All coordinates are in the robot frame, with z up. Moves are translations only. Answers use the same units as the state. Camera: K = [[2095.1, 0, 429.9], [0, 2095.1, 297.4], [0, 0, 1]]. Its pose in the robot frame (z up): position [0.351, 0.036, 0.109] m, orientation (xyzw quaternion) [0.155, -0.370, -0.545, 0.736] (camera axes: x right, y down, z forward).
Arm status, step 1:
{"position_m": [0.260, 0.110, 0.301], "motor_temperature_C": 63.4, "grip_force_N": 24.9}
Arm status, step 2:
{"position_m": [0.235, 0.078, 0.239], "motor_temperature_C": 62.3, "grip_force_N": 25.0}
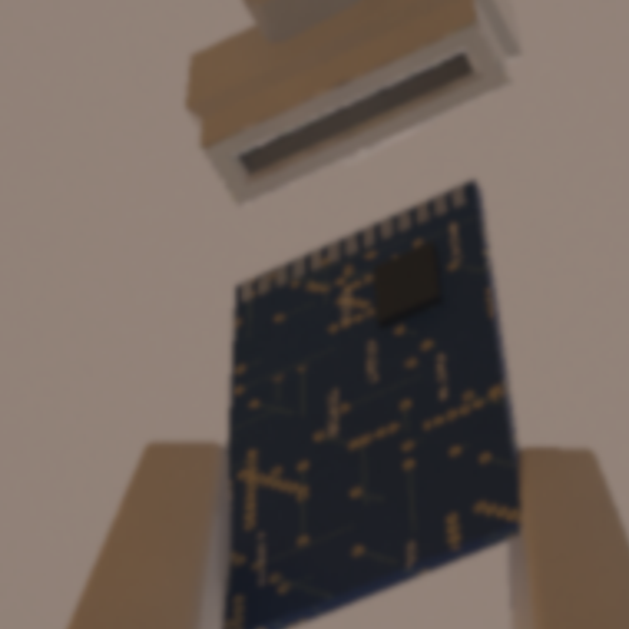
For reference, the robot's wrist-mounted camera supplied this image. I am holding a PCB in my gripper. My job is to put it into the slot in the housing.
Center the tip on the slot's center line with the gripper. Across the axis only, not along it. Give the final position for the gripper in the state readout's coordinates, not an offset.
[0.235, 0.078, 0.239]
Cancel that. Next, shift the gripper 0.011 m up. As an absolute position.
[0.235, 0.078, 0.250]
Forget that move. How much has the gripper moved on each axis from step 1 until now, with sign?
[-0.025, -0.032, -0.062]
